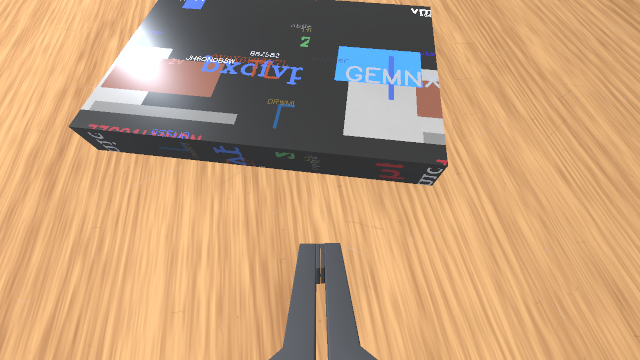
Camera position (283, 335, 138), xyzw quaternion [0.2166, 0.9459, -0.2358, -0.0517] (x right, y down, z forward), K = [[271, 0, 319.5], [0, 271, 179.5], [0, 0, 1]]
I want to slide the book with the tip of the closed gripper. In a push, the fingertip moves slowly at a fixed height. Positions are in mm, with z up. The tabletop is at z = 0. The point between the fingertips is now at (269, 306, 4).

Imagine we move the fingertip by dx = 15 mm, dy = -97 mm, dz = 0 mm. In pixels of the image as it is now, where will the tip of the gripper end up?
(232, 122)

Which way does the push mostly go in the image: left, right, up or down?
up

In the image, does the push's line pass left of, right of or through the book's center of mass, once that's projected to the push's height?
Left of it

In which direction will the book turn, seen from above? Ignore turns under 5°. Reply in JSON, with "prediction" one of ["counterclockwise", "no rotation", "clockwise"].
{"prediction": "clockwise"}
